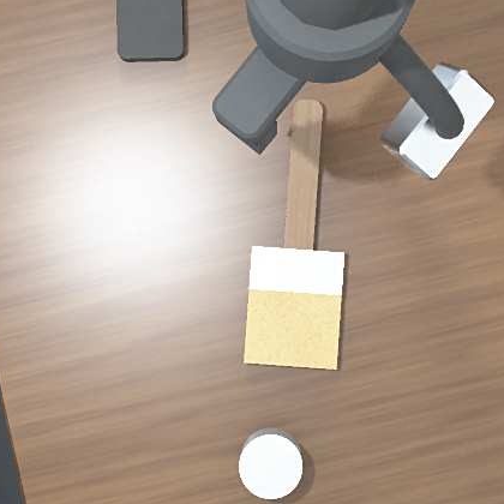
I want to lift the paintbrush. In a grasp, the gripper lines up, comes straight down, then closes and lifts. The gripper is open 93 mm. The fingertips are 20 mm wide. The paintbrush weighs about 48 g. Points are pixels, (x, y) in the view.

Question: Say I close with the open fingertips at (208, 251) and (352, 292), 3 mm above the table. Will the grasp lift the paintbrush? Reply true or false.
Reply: true
